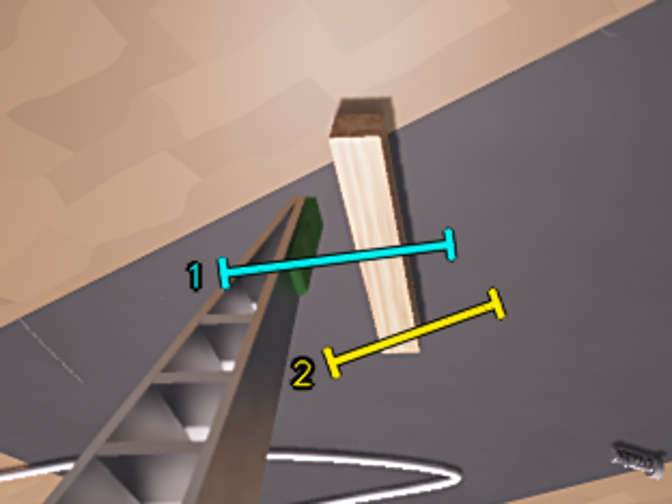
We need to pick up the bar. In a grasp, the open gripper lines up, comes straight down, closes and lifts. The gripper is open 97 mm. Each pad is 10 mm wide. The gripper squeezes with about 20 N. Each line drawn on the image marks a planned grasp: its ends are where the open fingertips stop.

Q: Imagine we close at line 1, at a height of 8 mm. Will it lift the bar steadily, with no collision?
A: Yes.
